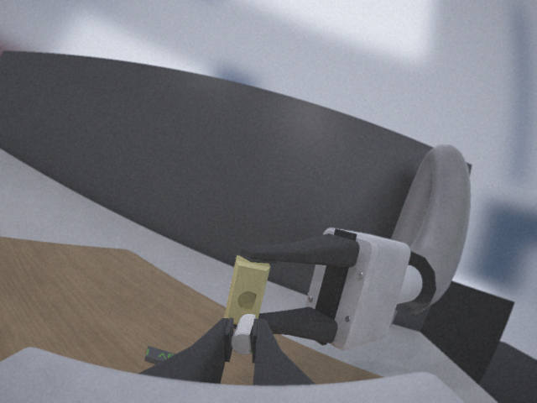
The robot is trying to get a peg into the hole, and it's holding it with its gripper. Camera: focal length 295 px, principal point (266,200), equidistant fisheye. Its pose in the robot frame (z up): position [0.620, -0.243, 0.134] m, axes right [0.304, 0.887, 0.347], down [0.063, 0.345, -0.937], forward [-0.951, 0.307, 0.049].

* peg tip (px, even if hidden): (250,323)
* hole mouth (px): (248,301)
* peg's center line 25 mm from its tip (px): (243,343)
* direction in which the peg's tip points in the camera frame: [0.06, 0.06, 1.00]
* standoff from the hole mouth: 14 mm
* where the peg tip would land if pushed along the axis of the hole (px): (249,313)
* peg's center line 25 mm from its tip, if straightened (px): (250,346)
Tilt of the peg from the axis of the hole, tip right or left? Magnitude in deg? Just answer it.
right, 7°
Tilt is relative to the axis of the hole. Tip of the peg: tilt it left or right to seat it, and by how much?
Left by 7°
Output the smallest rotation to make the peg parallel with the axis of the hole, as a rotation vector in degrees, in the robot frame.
[1, 1, 8]
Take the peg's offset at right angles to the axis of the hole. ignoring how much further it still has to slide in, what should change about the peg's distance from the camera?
make it closer
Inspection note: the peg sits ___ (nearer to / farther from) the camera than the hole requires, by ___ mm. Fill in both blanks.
Farther from, 7 mm
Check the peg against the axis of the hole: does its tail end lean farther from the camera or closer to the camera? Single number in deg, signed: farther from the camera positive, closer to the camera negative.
-4
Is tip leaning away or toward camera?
away
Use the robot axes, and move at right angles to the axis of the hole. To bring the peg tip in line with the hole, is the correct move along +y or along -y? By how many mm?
-y, 3 mm
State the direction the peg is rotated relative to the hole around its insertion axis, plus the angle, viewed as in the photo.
counterclockwise, 17°
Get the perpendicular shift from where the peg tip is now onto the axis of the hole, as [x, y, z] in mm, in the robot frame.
[-0.5, -3.0, 6.4]
